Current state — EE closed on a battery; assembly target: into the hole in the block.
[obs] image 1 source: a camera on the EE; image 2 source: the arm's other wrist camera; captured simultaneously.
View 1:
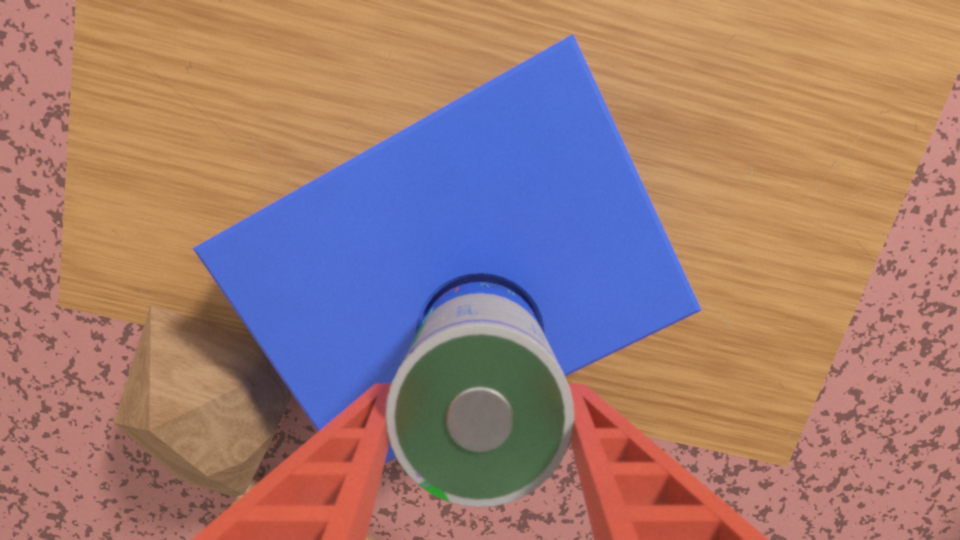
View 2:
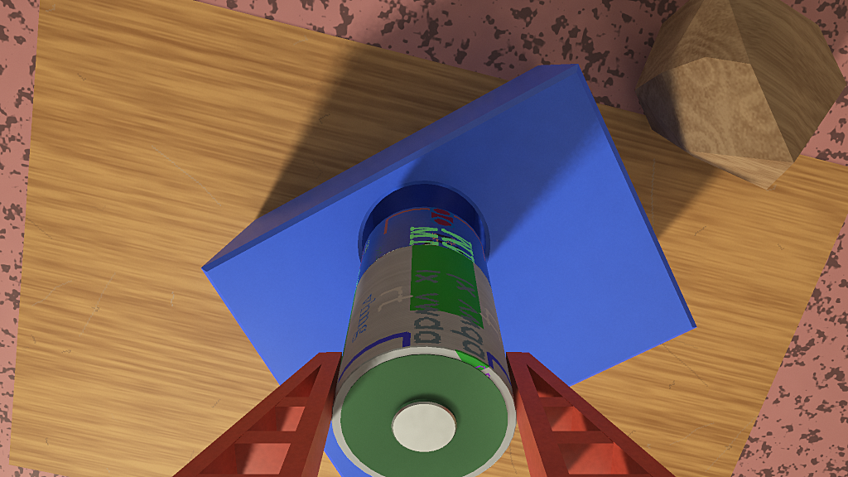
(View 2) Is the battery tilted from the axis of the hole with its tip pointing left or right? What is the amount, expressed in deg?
0°
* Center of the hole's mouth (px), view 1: (479, 335)
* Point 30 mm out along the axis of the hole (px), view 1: (479, 381)
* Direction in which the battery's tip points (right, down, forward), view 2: [0.00, -0.43, 0.90]
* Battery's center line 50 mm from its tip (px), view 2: (424, 383)
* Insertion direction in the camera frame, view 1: [0.00, -0.27, 0.96]
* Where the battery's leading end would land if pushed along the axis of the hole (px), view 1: (480, 328)
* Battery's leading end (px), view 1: (480, 341)
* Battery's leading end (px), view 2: (423, 262)
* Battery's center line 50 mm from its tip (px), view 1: (479, 398)
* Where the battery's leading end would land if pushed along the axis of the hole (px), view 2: (423, 252)
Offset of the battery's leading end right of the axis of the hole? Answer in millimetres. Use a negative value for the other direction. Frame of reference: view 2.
-0.1
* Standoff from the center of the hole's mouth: 9.4 mm
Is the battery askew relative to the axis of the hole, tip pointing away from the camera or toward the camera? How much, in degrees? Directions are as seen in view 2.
Toward, 10°
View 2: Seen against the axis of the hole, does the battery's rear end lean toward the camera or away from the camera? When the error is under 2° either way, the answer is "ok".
Away
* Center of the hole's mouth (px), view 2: (424, 246)
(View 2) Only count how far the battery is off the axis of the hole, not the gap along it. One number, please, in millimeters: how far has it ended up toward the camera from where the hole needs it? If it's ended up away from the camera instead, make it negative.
-1.9 mm
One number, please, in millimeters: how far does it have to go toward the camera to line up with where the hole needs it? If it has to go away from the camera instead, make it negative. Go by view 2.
+1.9 mm
